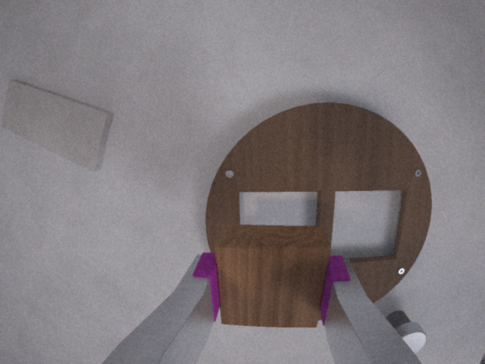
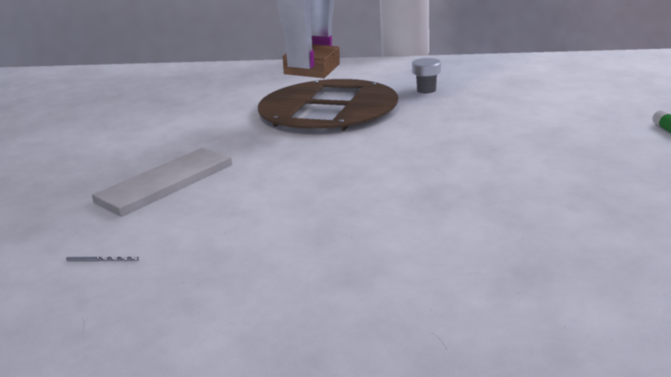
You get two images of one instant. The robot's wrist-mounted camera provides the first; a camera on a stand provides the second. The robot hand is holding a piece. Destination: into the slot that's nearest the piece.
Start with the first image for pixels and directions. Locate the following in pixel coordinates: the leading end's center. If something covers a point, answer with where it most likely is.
(271, 266)

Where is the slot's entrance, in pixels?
(278, 229)

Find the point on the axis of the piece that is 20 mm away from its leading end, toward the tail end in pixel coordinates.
(270, 292)

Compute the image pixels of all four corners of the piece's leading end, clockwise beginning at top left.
(224, 224), (321, 226), (311, 299), (229, 297)

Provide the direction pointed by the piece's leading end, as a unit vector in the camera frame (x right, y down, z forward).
[0.11, -0.30, 0.95]

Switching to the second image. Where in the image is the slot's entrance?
(317, 109)

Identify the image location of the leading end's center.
(312, 69)

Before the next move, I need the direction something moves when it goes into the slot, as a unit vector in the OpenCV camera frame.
[0.07, 0.89, 0.45]

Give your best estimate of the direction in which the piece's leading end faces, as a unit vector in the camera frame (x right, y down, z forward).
[0.02, 0.87, 0.49]

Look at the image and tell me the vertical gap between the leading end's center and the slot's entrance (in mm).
46 mm

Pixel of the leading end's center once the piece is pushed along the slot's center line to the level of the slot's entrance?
(315, 111)

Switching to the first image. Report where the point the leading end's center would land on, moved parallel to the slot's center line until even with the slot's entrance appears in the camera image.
(271, 228)

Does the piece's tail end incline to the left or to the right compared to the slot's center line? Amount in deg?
Left, 1.8°

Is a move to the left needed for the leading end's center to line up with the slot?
No

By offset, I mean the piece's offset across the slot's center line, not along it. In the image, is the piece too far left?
Yes

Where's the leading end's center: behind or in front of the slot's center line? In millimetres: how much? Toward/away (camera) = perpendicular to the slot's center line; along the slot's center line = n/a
In front, 1 mm
